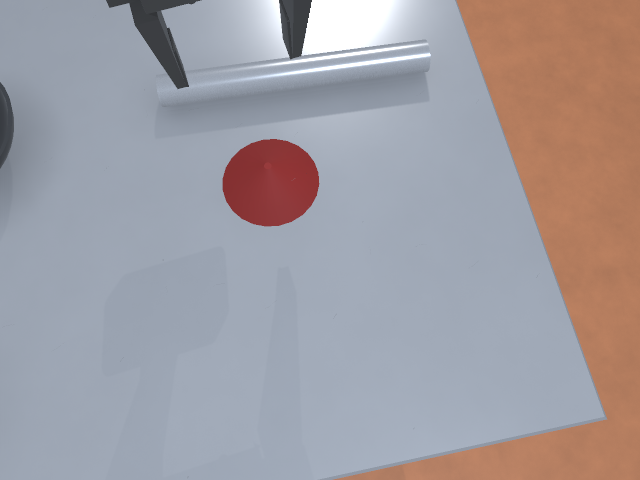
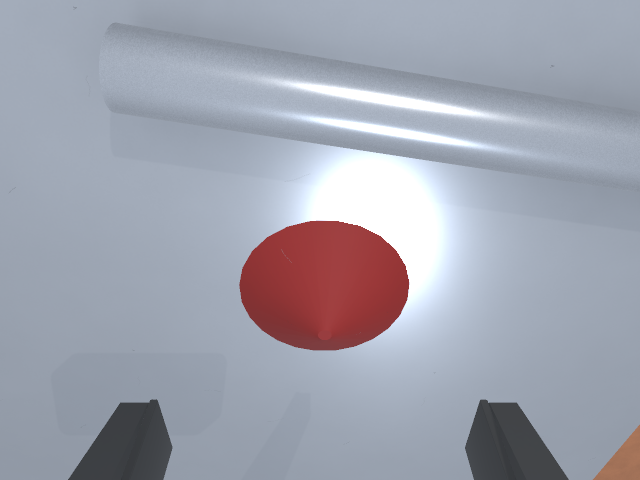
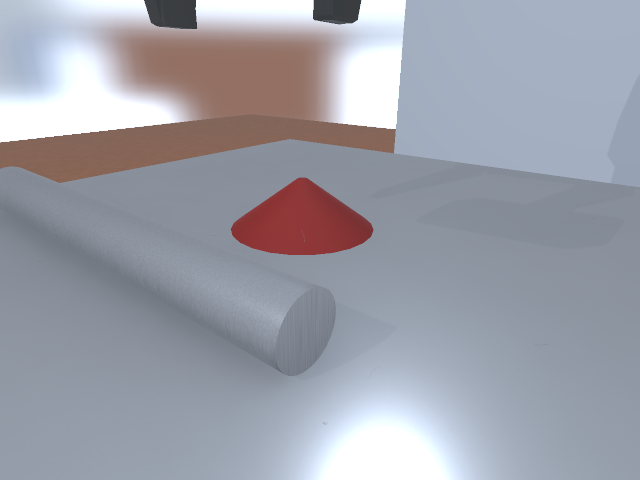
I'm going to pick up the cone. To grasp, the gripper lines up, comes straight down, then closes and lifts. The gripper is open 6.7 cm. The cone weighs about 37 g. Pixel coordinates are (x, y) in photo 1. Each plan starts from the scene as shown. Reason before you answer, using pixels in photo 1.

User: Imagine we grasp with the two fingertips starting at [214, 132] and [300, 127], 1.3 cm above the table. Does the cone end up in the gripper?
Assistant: Way in: clear.
Between the pads: nothing. They close 0.7 cm short of it.
Answer: No.

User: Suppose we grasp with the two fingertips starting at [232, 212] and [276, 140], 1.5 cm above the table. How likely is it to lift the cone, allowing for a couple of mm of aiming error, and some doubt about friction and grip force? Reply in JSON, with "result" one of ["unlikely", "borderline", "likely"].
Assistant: Way in: clear.
The fingers overlap it by 1.1 cm from their tips.
They meet a corner or a slope.
That's too steep for friction to hold.
Answer: {"result": "unlikely"}
